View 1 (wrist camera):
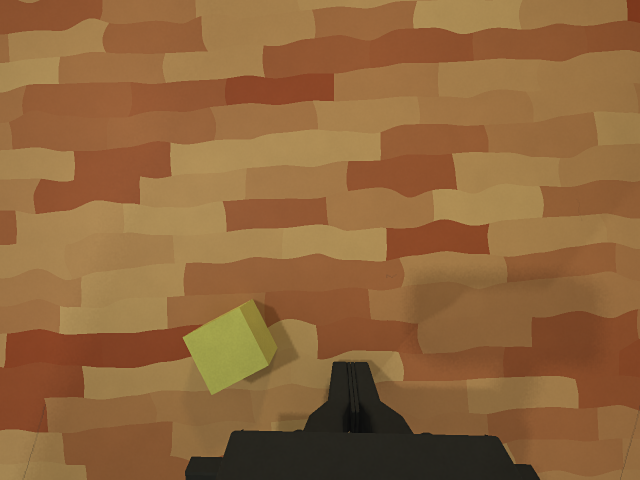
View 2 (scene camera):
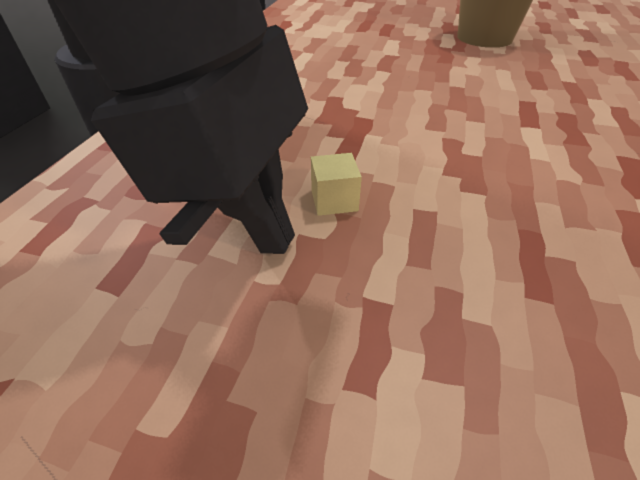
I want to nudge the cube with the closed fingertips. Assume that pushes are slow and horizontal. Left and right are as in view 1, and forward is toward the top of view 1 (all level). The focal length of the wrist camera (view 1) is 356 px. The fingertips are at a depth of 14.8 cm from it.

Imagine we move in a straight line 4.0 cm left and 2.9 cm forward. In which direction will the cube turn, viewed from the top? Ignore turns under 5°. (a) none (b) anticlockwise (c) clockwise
b

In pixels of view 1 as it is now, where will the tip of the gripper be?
(253, 306)

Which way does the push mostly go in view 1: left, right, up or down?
left
